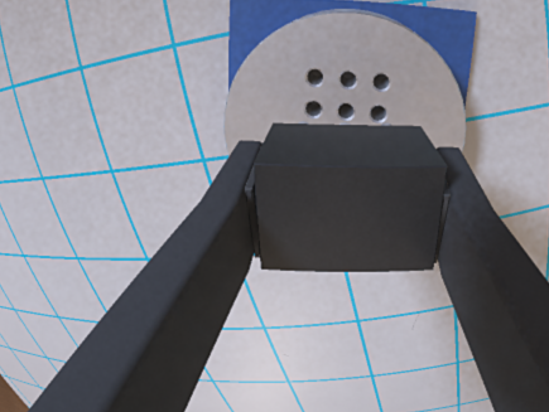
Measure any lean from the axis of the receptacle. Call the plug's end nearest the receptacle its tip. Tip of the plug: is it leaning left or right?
Left.
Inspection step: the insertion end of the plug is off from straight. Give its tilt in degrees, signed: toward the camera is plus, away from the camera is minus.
-2°
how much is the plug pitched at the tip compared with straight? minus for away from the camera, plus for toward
-2°
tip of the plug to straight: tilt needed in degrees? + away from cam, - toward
-2°
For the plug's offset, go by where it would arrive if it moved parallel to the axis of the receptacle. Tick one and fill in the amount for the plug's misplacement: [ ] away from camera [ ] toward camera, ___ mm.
Away from camera, 7.5 mm
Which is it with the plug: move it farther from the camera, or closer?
Move it closer to the camera, 7.5 mm.
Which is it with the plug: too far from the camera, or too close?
Too far from the camera, 7.5 mm.
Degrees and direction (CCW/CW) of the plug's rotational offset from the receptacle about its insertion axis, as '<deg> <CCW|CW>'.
2 CCW
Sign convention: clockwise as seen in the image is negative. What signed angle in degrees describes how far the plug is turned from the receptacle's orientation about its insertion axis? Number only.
2
